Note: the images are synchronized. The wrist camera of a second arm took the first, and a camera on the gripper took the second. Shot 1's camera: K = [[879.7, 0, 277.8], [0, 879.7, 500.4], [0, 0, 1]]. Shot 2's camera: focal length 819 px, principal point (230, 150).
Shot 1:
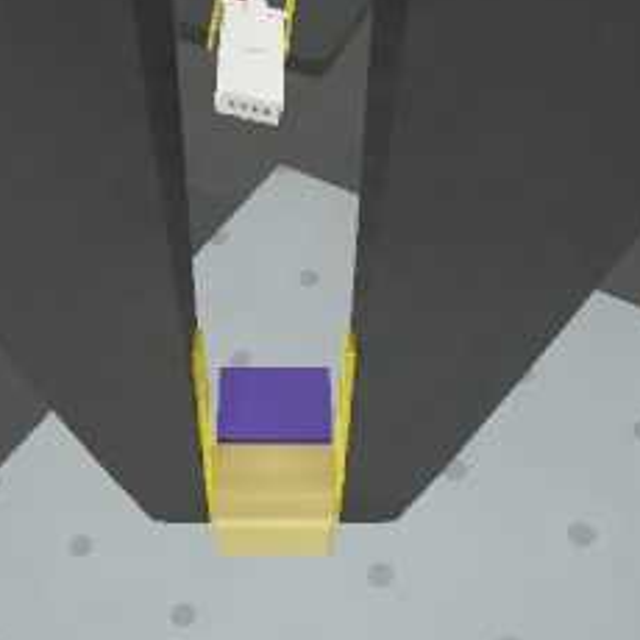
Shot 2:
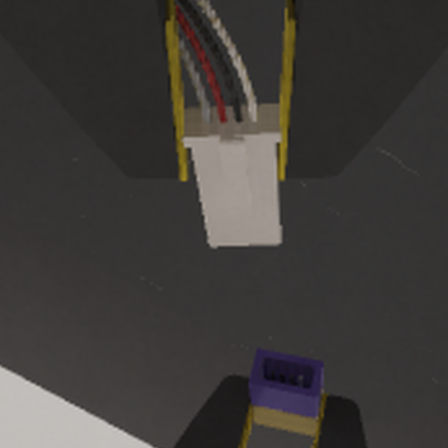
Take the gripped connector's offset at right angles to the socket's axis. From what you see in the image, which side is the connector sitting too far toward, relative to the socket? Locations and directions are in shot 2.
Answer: The left
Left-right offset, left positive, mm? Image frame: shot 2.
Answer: 5.1 mm
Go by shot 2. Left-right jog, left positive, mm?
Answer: -5.1 mm
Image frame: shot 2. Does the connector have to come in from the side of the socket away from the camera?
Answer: No
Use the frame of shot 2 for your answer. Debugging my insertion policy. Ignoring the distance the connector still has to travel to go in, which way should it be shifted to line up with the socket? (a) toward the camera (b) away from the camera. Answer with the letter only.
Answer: b
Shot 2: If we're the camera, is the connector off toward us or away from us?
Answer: toward us
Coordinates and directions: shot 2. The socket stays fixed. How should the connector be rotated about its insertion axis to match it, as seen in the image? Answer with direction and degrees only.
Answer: clockwise 14 degrees
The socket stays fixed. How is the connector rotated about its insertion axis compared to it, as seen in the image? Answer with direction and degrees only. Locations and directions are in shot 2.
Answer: counterclockwise 14 degrees
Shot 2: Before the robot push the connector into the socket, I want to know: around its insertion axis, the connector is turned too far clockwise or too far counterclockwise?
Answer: Too far counterclockwise
